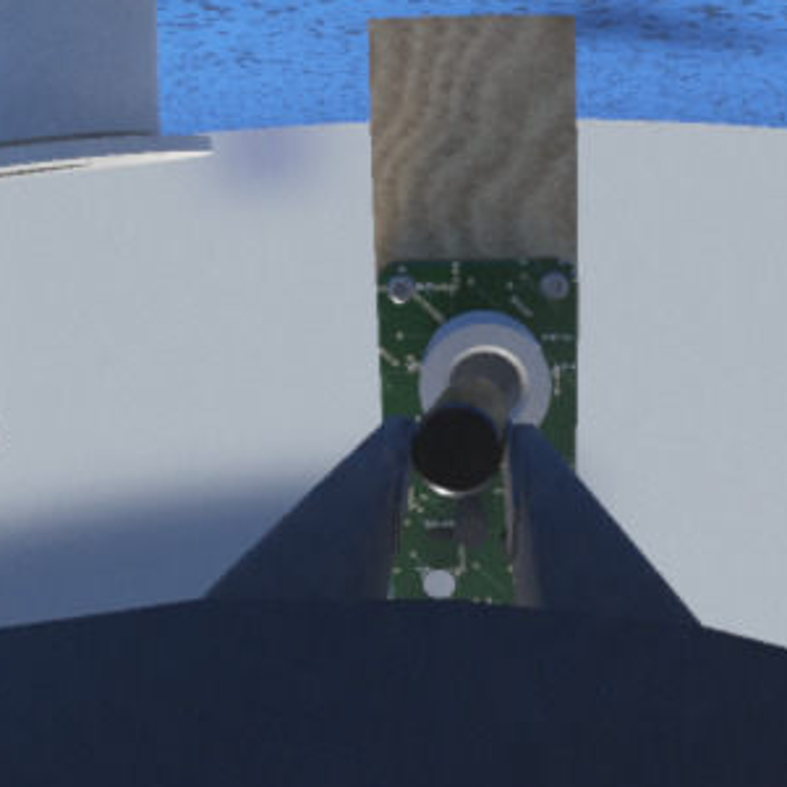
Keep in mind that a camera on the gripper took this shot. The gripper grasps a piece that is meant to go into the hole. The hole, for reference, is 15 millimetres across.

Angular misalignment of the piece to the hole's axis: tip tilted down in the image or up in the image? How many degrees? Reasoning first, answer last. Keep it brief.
Tip at (473, 411)
30 mm back along its center line: (461, 438)
If it were straight, that would be at (478, 465)
The difference has a component of 26.3 px up in the image
At about 6.36 px/mm, that's 26.3 / 6.36 = 4.1 mm
Its rear end leans asin(4.1 / 30) = 8° that way, so its tip points down in the image
Final answer: 8 deg down
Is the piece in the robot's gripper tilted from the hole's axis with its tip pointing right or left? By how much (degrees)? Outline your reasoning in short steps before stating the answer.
Tip at (473, 411)
30 mm back along its center line: (461, 438)
If it were straight, that would be at (478, 465)
The difference has a component of 16.6 px left
At about 6.7 px/mm, that's 16.6 / 6.7 = 2.5 mm
Its rear end leans asin(2.5 / 30) = 5° that way, so its tip points right
Final answer: 5 deg right
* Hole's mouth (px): (485, 388)
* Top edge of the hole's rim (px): (485, 352)
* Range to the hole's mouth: 17.7 cm
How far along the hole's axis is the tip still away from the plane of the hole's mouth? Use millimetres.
Unclear from nearly end-on: about 6 to 25 mm. A look from the side would settle it.
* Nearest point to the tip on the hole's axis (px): (488, 411)
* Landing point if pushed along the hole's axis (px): (471, 388)
